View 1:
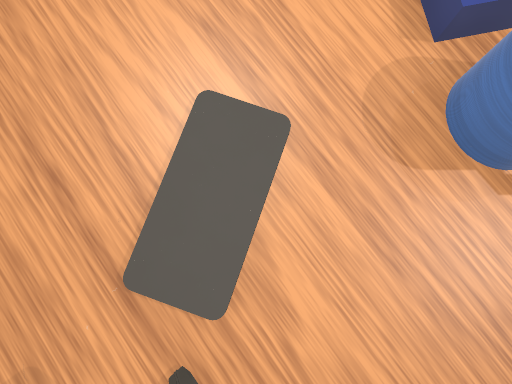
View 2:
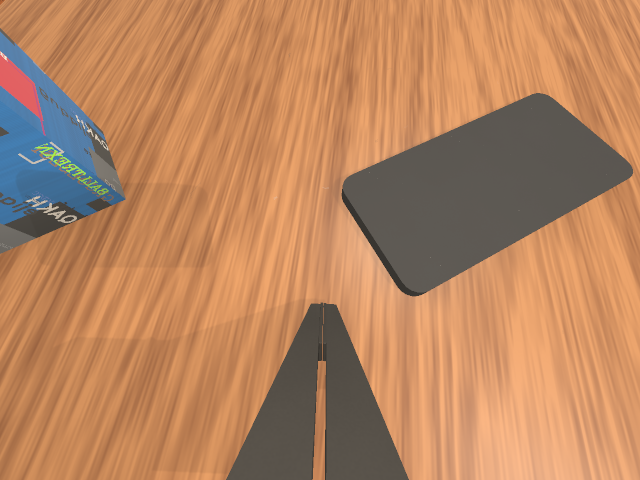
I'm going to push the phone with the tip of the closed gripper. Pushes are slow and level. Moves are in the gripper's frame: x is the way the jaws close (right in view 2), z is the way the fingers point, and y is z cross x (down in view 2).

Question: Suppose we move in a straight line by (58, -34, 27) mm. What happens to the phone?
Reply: It slides along with almost no turn.
